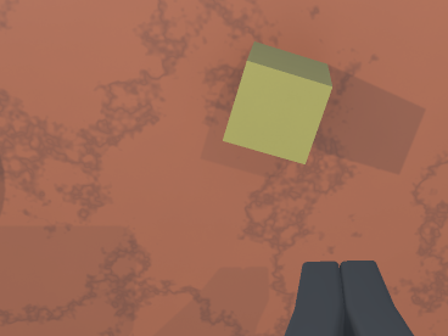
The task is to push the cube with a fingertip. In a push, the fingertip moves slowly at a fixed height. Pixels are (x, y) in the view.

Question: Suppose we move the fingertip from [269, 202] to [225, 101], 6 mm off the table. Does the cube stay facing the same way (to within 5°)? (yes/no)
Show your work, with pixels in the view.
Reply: In the view, it goes mostly up.
The center of mass is at [278, 99]. Projected to the push's height, it's at [279, 92].
The push's line passes left of the center of mass.
Pushing up, left of the center of mass, turns it clockwise.
Answer: no
